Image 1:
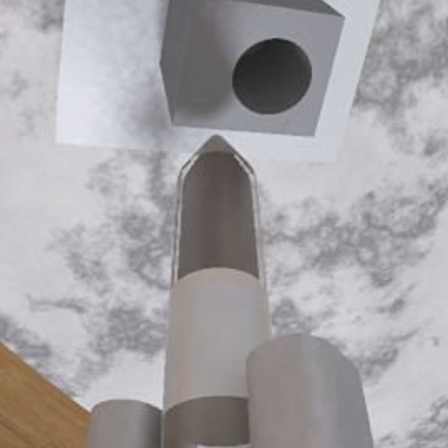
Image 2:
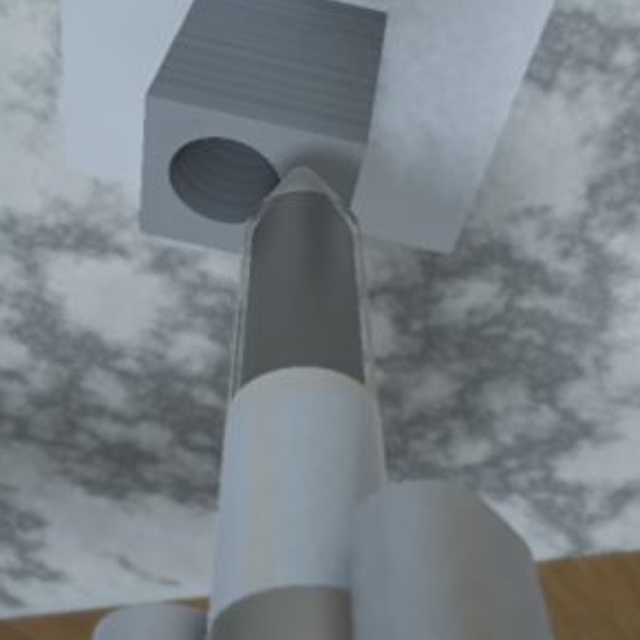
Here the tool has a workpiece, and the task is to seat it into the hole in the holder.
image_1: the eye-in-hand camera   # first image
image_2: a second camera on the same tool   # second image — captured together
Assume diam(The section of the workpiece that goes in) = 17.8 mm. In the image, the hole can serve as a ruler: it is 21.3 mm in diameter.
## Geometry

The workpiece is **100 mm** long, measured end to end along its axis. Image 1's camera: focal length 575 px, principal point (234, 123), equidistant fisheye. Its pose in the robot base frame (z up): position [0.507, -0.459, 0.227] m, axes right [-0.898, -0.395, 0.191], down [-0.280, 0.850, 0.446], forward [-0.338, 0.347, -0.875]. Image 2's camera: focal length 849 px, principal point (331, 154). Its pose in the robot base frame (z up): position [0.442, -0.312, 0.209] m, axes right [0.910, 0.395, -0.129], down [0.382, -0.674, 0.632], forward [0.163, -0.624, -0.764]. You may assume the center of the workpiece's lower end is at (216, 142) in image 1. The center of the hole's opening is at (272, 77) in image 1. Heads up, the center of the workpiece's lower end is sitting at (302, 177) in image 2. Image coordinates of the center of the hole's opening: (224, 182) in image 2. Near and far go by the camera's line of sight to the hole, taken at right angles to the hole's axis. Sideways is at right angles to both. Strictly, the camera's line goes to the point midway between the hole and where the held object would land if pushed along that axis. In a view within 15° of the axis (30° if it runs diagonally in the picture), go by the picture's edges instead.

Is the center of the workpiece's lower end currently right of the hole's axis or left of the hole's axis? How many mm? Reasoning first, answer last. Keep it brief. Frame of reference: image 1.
Tip at (216, 142), hole at (272, 77)
Gap along the axis ≈ 10.2 mm
Pushed straight in, it lands at (210, 123)
Its miss has a component of 76.6 px left
Scale that way ≈ 3.87 px/mm
Offset = 76.6 / 3.87 = 19.8 mm
Answer: 19.8 mm left

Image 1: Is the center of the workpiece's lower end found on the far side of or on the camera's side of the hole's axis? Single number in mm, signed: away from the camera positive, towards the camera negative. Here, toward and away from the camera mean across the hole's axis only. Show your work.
Image 1: tip at (216, 142), hole at (272, 77)
Image 2: tip at (302, 177), hole at (224, 182)
Let g be the gap along the axis, d the offset away from image 1's camera, and s the offset to the right in image 1
s ≈ -19.8 mm
In image 1 it looks 5.5 mm out along the axis: 0.45 g + 0.88 d + 0.13 s = 5.5
In image 2 it looks -4.7 mm out along the axis: 0.69 g - 0.53 d + 0.49 s = -4.7
Solving: g = 10.3 mm, d = 3.9 mm
Answer: 3.9

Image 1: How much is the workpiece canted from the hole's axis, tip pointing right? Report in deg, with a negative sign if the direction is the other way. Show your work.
Tip at (216, 142)
50 mm back along its center line: (218, 303)
If it were straight, that would be at (264, 278)
The difference has a component of 53.4 px left
At about 5.63 px/mm, that's 53.4 / 5.63 = 9.5 mm
Its tail end leans asin(9.5 / 50) = 11° that way, so its tip points right
Answer: 11

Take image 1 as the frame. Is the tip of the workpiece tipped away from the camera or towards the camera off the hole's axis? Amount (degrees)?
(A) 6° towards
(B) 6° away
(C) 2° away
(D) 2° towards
D
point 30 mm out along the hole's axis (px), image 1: (308, 130)
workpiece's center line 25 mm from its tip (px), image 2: (302, 279)
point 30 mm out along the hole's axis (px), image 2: (181, 307)
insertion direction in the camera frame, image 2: [0.13, -0.63, 0.76]
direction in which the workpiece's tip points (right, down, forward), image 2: [-0.03, -0.55, 0.84]
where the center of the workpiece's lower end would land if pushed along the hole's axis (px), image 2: (311, 139)
